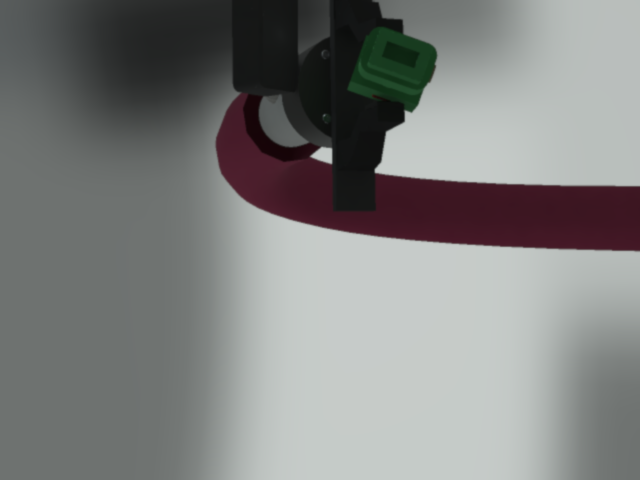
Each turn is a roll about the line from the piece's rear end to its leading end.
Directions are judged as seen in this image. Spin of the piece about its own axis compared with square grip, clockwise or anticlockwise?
clockwise
